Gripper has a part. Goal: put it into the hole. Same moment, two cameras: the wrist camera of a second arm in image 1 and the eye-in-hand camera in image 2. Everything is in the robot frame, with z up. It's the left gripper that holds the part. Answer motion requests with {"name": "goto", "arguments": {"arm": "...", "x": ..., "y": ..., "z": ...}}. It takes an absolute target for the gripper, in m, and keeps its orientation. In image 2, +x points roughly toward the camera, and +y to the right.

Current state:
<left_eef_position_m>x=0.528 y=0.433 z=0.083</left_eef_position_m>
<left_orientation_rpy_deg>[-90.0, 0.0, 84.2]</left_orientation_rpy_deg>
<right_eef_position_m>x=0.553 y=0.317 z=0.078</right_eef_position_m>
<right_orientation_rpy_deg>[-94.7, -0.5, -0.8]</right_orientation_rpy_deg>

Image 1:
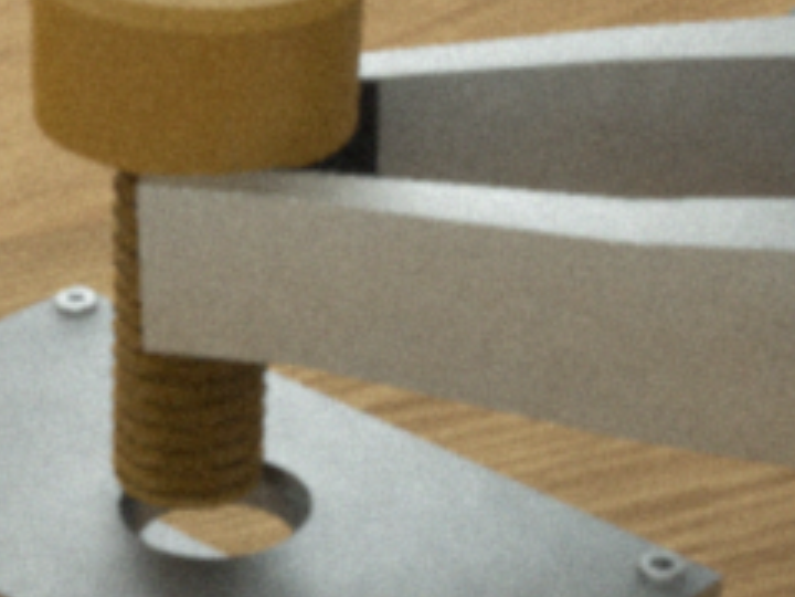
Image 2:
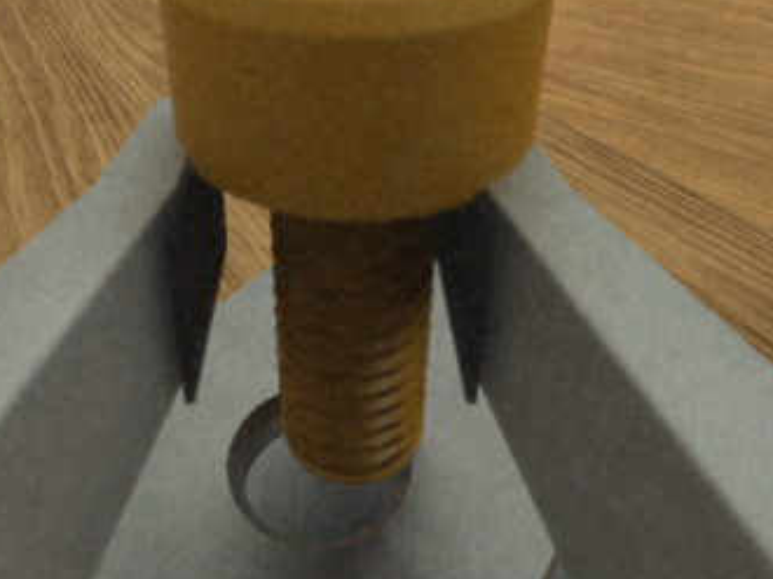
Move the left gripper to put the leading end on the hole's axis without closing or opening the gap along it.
{"name": "goto", "arguments": {"arm": "left", "x": 0.532, "y": 0.428, "z": 0.083}}
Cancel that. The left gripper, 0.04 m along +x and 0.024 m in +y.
{"name": "goto", "arguments": {"arm": "left", "x": 0.568, "y": 0.457, "z": 0.083}}
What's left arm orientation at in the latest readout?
[-90.0, 0.0, 84.2]
